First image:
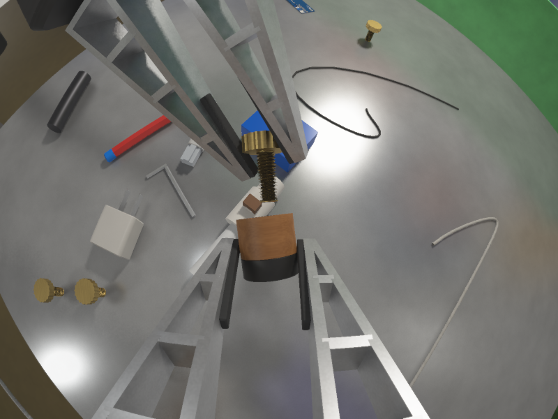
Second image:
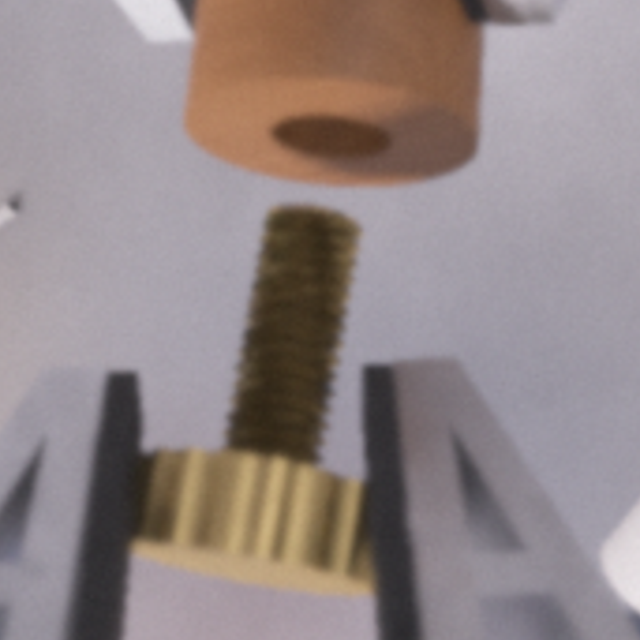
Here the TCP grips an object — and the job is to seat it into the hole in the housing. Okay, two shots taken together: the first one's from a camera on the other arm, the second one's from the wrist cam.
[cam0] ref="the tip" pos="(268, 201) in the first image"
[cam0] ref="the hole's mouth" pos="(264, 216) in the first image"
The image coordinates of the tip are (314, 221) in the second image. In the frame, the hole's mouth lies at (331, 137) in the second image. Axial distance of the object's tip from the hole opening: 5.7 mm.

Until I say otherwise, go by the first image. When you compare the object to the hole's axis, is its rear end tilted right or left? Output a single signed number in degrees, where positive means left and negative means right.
-3
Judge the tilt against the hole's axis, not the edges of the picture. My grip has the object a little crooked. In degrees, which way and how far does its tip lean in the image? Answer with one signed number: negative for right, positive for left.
3°
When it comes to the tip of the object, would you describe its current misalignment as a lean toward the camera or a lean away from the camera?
Away
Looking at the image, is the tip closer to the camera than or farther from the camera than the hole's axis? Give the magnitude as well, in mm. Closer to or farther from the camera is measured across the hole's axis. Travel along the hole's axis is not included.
2.5 mm farther
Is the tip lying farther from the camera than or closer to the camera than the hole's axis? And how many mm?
2.5 mm farther
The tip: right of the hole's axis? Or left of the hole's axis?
Right
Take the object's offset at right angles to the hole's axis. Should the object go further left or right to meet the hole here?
left
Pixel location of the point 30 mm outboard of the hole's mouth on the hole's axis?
(256, 143)
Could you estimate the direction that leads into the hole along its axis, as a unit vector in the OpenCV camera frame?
[0.12, 0.99, -0.02]
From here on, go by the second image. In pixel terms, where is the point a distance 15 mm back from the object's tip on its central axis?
(280, 406)
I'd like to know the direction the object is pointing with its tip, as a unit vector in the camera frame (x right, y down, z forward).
[0.18, -0.91, 0.37]
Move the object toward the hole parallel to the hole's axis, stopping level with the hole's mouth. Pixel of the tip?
(320, 152)
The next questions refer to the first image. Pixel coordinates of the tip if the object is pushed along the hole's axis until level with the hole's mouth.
(270, 215)
